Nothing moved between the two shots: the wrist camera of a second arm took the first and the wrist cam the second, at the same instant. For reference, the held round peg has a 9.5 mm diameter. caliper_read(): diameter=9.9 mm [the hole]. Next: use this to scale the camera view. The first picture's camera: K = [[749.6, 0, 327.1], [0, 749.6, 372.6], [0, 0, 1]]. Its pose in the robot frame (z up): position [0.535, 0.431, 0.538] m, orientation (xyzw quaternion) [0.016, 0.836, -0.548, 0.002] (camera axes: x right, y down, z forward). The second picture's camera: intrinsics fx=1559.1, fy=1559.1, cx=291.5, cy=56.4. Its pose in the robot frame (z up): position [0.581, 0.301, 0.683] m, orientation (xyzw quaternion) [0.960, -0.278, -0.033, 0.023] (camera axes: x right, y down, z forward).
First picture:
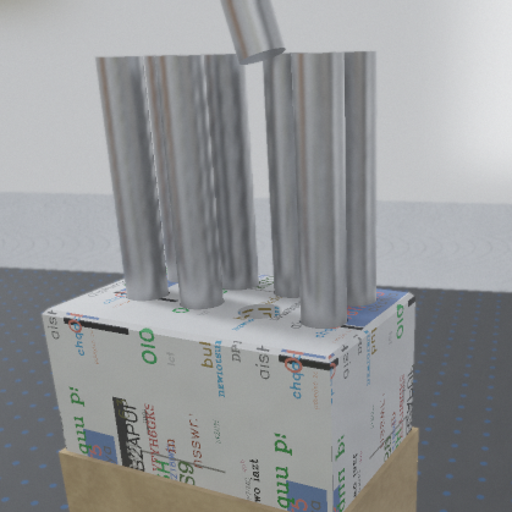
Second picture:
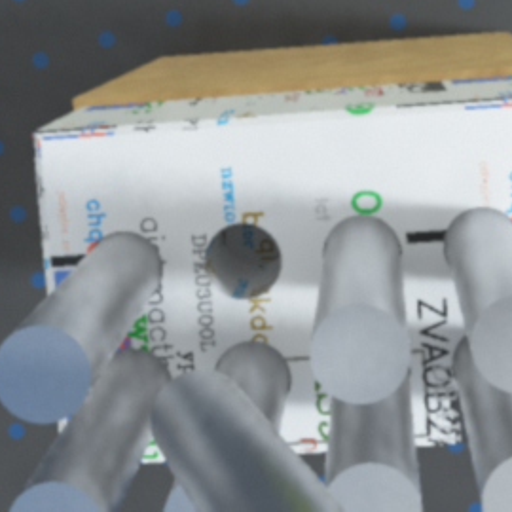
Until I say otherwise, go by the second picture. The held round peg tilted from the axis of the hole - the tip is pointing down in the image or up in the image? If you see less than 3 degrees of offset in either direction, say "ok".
ok
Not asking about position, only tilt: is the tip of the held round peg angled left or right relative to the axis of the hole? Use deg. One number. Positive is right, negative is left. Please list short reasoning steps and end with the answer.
Tip at (199, 418)
20 mm back along its center line: (248, 485)
If it were straight, that would be at (173, 489)
The difference has a component of 73.8 px right
At about 12.0 px/mm, that's 73.8 / 12.0 = 6.1 mm
Its back end leans asin(6.1 / 20) = 18° that way, so its tip points left
Final answer: -18
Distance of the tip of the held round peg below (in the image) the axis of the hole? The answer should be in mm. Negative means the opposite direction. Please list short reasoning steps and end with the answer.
Tip at (199, 418), hole at (243, 261)
Gap along the axis ≈ 50.3 mm
Pushed straight in, it lands at (242, 303)
Its miss has a component of 41.6 px down in the image
Scale that way ≈ 7.75 px/mm
Offset = 41.6 / 7.75 = 5.4 mm
Final answer: 5.4
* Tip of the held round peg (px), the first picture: (262, 56)
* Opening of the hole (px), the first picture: (260, 311)
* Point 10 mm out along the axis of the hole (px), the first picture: (257, 265)
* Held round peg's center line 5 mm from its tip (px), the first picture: (254, 29)
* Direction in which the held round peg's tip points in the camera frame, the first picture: [0.29, 0.93, 0.24]
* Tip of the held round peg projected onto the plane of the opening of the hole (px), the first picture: (275, 304)
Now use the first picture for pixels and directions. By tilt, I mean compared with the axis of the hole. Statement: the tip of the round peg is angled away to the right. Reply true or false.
true
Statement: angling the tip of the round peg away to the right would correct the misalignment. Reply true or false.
false
